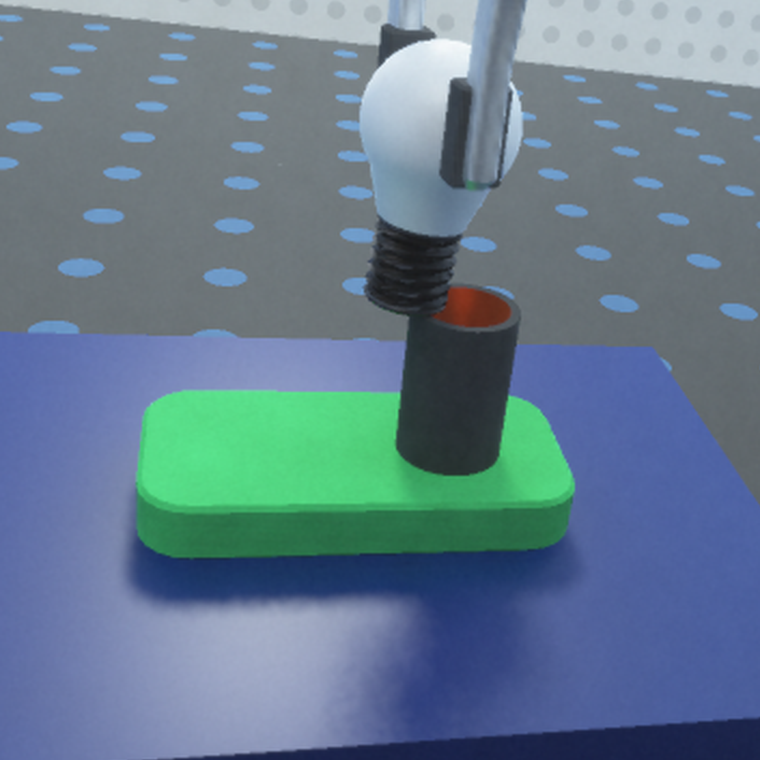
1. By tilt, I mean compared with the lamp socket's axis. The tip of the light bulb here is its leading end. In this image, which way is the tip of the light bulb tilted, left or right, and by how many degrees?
Left, 5 degrees
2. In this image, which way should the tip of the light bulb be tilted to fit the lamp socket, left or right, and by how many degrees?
Right, 5 degrees
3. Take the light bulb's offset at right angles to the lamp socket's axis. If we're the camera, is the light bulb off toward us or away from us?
toward us
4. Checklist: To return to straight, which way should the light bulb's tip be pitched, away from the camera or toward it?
The tip should be pitched 3° away from the camera.
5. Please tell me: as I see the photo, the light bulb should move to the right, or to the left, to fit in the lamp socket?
To the right
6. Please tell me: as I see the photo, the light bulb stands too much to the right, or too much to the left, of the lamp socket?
Too much to the left
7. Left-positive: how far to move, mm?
-10.1 mm
